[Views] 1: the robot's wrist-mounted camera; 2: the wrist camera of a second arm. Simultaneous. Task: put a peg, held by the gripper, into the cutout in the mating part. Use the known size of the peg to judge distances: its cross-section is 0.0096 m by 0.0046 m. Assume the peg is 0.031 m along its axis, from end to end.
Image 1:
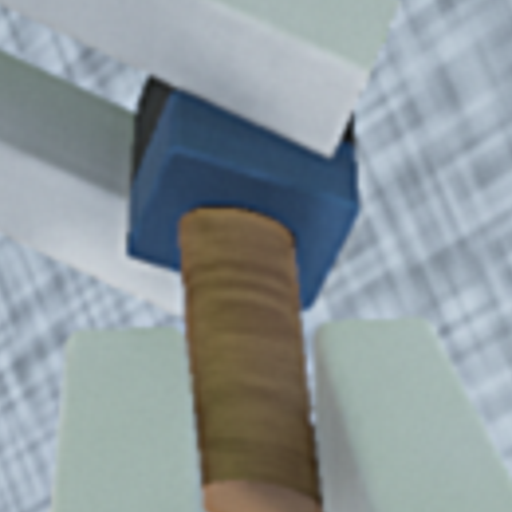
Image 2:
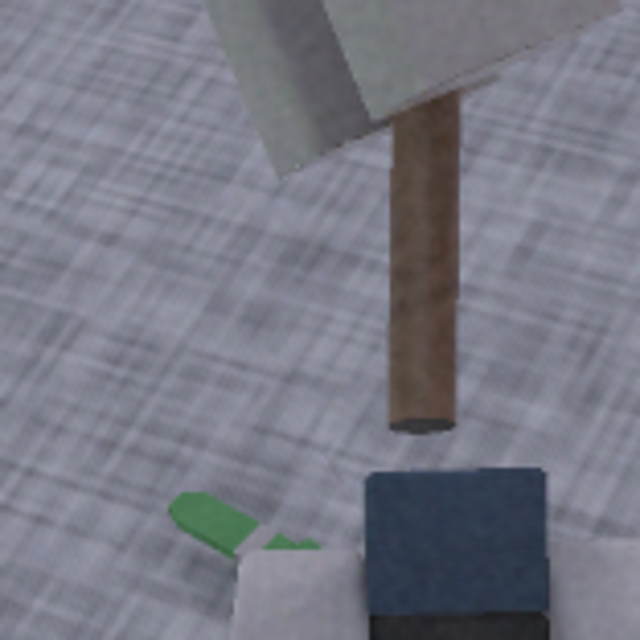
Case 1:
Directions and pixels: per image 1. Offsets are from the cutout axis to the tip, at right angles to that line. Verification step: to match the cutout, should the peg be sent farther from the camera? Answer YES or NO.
YES

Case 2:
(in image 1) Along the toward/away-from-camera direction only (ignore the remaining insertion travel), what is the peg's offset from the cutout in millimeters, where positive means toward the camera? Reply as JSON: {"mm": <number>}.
{"mm": 2.2}

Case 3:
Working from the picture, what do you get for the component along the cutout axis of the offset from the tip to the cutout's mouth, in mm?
3.1

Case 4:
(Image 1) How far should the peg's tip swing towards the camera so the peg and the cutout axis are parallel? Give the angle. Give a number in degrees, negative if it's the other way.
-4

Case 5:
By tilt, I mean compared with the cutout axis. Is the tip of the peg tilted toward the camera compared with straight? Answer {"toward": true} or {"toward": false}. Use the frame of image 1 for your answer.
{"toward": true}

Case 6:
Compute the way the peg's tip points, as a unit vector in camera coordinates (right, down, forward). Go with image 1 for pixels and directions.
[0.00, -0.71, 0.71]

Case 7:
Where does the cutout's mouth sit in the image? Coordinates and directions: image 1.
(242, 233)

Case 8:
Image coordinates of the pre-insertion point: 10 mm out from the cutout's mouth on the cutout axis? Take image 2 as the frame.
(446, 323)

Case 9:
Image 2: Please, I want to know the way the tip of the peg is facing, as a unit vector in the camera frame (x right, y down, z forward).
[-0.01, 1.00, 0.00]

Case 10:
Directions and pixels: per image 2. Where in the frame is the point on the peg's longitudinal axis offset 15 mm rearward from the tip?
(424, 202)

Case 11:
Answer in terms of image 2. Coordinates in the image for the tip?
(421, 426)

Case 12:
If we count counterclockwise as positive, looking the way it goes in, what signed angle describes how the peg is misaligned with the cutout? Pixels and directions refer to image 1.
4°

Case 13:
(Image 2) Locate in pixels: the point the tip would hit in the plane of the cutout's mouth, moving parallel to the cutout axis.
(423, 472)

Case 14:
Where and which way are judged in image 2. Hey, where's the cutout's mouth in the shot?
(450, 472)

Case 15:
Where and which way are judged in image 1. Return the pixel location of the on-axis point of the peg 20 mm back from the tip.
(250, 399)

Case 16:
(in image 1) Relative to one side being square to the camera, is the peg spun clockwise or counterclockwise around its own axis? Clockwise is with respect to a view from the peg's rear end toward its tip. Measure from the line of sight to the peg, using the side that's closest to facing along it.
Clockwise

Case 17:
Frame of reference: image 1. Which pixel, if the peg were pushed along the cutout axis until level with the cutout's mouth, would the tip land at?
(236, 211)

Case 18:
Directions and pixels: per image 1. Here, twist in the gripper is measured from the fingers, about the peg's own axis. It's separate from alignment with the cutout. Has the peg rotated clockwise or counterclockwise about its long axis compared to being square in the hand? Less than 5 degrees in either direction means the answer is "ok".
Clockwise

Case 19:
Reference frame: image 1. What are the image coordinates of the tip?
(236, 233)

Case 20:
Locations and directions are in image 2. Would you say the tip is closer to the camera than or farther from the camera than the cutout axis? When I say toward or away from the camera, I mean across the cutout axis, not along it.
Closer
